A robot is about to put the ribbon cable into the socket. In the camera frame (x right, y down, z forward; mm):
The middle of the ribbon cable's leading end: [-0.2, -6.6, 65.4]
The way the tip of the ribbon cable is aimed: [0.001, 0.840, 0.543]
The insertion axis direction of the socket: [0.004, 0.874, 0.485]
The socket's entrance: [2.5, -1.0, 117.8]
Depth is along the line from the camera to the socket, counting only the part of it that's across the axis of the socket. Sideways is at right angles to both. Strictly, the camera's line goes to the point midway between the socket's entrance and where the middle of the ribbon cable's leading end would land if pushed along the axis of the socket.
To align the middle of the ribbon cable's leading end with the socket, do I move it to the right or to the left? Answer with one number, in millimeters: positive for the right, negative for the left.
2.0
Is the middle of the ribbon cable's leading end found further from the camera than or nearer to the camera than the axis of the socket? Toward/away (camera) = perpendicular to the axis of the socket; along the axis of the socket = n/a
nearer
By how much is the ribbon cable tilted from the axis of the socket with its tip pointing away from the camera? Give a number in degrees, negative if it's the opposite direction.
4
